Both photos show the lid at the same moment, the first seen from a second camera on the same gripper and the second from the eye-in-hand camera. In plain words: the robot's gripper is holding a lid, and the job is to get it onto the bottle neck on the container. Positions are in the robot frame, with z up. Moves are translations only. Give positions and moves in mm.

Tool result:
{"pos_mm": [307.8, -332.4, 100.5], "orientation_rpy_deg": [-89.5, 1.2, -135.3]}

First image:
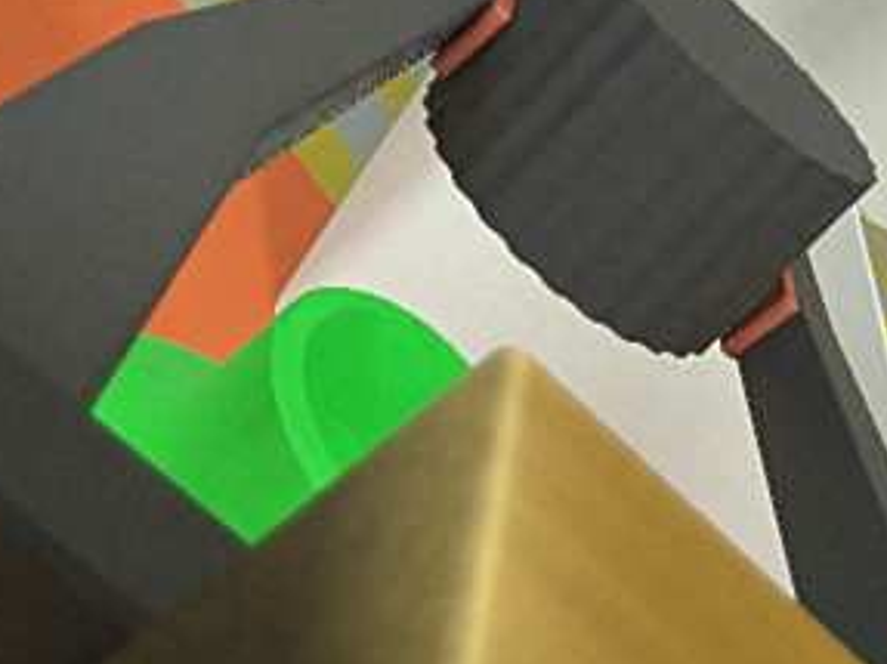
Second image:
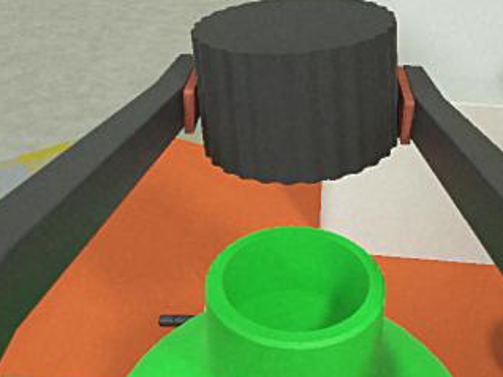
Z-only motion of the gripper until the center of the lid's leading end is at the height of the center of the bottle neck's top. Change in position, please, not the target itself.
[0.0, 0.0, -18.9]
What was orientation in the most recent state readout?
[-89.5, 1.2, -135.3]
